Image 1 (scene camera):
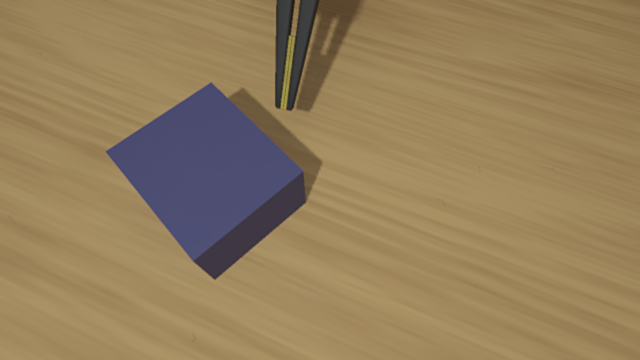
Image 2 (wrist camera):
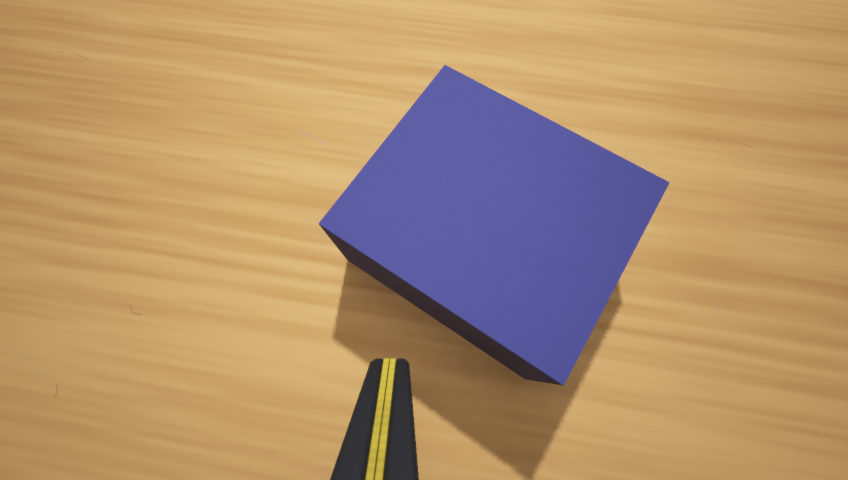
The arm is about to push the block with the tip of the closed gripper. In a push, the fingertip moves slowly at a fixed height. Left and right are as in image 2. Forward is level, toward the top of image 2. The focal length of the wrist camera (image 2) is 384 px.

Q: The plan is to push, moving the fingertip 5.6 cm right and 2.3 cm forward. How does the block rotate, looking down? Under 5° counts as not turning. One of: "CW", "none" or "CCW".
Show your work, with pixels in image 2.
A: The push goes from [390, 363] to [598, 275].
In image 2, it goes mostly right.
The center of mass is at [486, 226]. Projected to the push's height, it's at [493, 209].
The push's line passes below the center of mass.
Pushing right, below the center of mass, turns it counterclockwise.
Answer: CCW

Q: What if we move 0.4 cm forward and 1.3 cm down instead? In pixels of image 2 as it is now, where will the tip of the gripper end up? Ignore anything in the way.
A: [394, 350]

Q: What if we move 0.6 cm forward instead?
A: [391, 338]

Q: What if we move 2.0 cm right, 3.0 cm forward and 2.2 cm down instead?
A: [460, 269]

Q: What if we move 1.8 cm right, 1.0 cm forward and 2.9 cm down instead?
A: [452, 333]

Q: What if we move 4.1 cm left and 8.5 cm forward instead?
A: [272, 88]
